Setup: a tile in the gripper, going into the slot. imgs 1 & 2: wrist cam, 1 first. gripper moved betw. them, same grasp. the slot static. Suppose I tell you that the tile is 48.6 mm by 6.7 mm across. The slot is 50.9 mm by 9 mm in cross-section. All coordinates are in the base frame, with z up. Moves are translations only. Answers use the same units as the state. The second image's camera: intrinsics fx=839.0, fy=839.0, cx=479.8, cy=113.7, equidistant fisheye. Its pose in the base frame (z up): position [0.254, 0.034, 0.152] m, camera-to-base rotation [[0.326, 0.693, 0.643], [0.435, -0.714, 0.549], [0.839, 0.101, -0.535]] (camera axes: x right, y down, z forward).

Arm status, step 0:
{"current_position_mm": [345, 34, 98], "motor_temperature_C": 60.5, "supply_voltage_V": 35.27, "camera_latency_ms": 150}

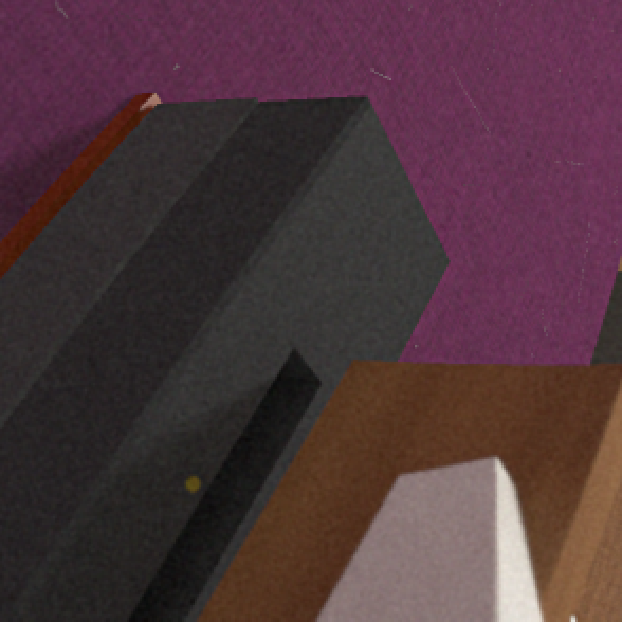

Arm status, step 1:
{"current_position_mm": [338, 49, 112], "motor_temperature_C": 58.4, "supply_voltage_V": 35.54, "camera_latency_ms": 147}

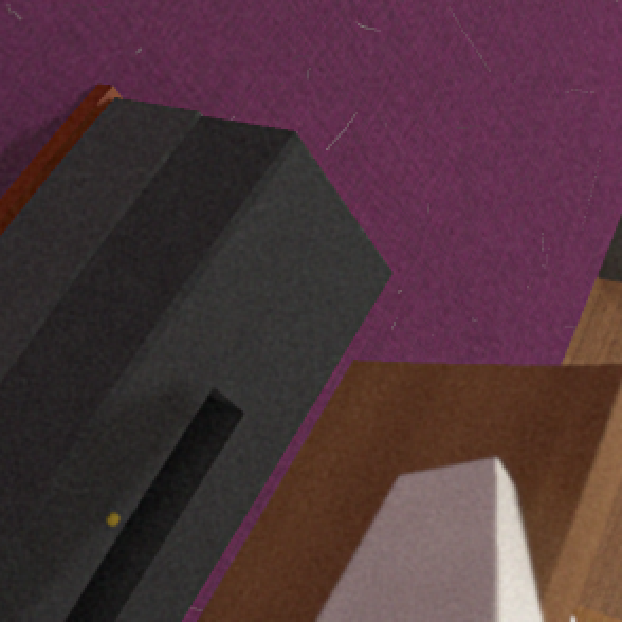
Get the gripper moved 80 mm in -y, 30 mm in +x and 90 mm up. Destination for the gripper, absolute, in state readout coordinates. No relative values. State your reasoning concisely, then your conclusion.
Now at [338, 49, 112]
Move by [30, -80, 90]
x: 338 + 30 = 368
y: 49 - 80 = -31
z: 112 + 90 = 202
Final answer: [368, -31, 202]

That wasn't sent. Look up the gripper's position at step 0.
[345, 34, 98]
